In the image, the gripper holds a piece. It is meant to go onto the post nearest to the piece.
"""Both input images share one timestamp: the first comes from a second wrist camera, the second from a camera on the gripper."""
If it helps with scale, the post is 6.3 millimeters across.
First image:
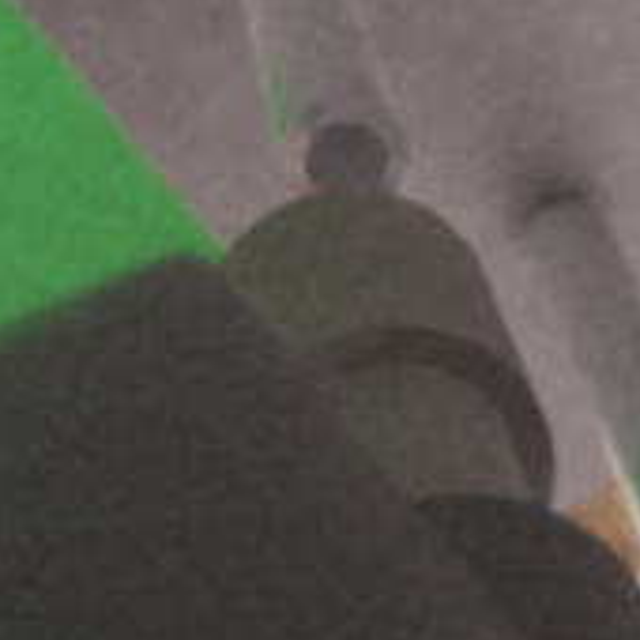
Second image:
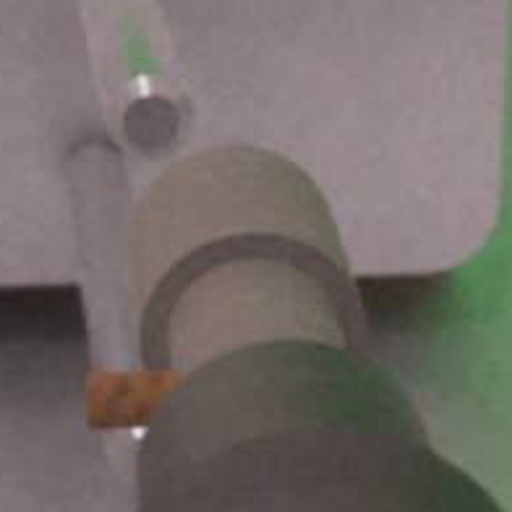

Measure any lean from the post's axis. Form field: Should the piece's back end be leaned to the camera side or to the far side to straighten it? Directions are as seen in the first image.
The back end should be leaned 2° to the camera side.
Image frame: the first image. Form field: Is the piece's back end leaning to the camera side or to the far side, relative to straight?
The back end leans 2° to the far side.
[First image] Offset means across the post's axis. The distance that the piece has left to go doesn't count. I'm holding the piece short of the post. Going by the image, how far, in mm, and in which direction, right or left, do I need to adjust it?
1.9 mm, right
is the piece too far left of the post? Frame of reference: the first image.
yes
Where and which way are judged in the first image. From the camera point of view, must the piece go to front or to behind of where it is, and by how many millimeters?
To behind, 1.9 mm
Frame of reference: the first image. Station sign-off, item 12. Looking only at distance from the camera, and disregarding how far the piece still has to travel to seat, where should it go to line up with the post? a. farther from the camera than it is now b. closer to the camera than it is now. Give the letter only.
a
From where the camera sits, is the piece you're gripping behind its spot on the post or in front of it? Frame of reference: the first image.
In front
